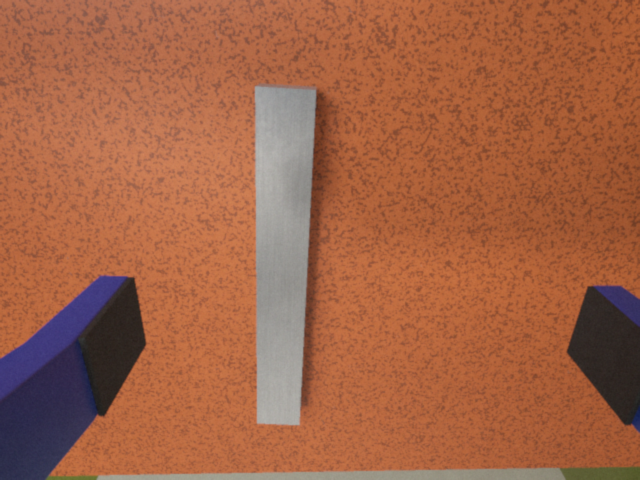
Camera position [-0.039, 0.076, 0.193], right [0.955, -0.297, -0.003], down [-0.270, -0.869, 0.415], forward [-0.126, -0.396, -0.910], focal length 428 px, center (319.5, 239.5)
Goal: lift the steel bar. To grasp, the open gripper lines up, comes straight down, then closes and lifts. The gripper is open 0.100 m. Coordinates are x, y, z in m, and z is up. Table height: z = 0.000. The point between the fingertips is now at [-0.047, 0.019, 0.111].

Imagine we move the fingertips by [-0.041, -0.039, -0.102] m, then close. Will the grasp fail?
No

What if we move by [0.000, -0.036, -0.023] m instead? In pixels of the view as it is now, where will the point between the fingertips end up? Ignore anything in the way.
[383, 364]

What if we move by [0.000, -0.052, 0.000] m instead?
[407, 464]

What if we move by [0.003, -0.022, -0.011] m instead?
[389, 352]

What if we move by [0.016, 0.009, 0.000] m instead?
[419, 265]
